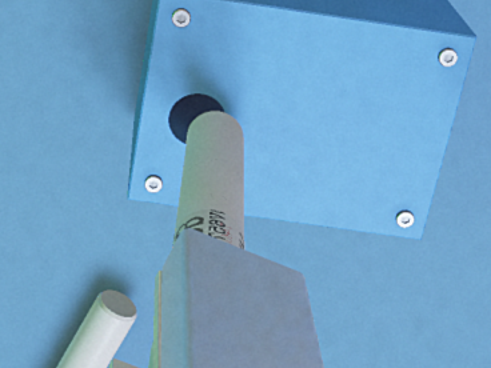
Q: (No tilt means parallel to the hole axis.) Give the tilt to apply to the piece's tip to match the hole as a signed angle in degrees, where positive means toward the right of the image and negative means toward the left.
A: -3°
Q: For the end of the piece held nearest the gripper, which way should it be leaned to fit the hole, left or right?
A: right
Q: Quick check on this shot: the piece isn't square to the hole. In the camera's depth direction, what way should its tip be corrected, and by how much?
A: Toward the camera, 3°
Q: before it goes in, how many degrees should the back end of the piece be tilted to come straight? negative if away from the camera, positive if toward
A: -3°
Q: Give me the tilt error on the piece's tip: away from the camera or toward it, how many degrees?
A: Away from the camera, 3°
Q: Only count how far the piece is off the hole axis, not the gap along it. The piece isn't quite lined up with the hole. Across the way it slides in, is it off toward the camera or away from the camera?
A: away
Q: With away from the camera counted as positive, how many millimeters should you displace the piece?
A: -1.9 mm
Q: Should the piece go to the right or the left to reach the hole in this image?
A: The left
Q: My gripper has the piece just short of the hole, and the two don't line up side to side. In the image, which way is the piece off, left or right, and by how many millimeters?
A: Right, 3.9 mm
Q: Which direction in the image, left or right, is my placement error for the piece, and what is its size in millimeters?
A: Right, 3.9 mm
